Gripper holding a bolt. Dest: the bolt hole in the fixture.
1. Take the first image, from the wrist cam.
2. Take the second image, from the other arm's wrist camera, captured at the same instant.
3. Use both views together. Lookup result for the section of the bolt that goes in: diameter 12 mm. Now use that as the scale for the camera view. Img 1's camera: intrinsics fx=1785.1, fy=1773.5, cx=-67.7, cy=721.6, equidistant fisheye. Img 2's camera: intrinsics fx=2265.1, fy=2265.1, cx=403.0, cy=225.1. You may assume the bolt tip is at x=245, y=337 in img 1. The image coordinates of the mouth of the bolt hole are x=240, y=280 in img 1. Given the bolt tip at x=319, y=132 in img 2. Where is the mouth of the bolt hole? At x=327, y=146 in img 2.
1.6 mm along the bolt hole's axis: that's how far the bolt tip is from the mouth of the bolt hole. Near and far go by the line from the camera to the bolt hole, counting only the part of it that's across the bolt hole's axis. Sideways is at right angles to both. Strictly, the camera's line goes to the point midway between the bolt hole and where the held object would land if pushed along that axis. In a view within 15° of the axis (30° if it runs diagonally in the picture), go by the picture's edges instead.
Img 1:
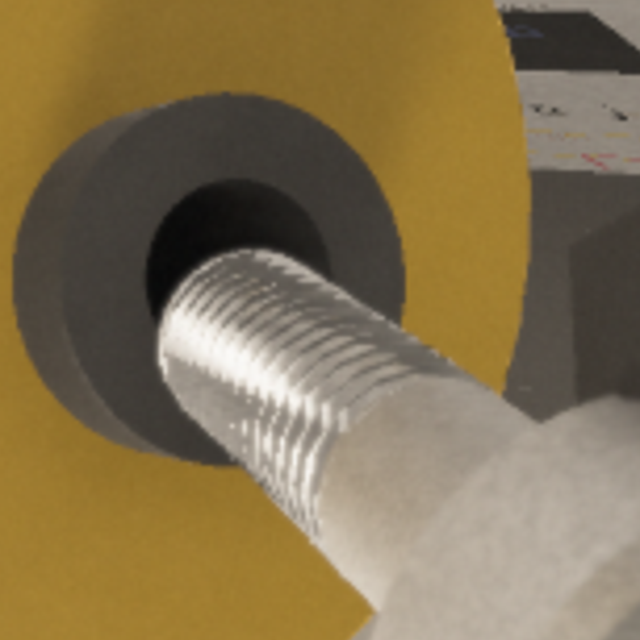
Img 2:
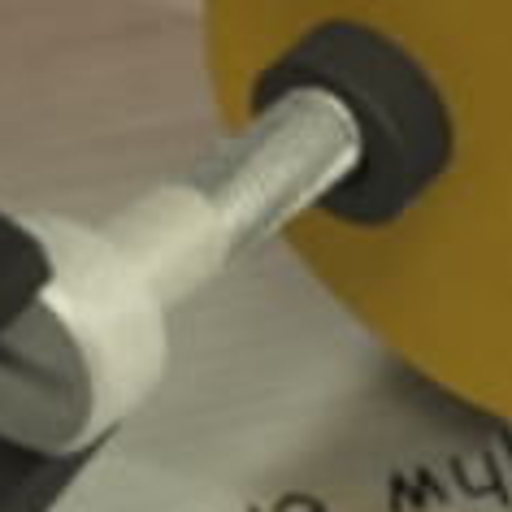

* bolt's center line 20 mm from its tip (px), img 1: x=367, y=439
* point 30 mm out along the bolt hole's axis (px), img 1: x=503, y=280
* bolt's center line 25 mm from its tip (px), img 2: x=199, y=221
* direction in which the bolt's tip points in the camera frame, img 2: [0.51, -0.43, 0.75]
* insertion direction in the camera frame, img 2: [0.60, -0.58, 0.55]
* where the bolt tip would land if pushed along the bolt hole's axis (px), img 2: x=328, y=125
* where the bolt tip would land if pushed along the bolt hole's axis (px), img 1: x=234, y=337
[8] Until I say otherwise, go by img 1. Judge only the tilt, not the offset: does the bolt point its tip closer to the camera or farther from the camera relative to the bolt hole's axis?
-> farther
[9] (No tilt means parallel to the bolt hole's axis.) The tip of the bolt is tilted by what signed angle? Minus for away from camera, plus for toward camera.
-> -6°
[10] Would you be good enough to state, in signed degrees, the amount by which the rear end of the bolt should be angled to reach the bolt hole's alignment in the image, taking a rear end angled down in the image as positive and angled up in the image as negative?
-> -14°
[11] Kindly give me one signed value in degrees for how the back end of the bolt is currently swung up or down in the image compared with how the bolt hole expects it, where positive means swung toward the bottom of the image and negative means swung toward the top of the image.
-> +14°
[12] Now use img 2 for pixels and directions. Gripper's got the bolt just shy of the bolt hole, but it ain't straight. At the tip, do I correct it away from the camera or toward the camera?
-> Toward
